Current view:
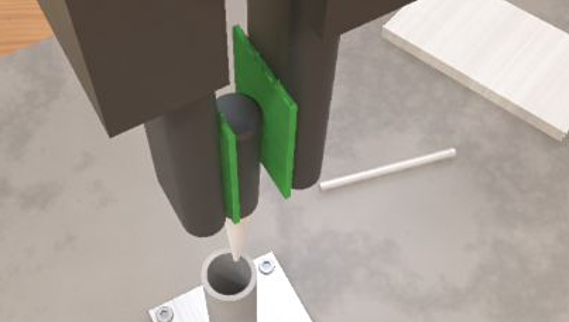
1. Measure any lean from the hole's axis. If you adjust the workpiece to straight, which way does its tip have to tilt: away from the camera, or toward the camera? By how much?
Toward the camera, 4.0 degrees

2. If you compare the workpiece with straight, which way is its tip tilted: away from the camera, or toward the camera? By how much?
Away from the camera, 4.0 degrees

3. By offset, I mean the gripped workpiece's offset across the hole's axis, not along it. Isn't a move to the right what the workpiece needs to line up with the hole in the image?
No

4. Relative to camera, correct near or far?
Near

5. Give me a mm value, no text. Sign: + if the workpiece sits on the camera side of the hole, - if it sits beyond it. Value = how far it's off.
-3.2

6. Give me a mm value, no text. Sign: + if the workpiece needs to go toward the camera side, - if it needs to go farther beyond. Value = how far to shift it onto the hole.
3.2
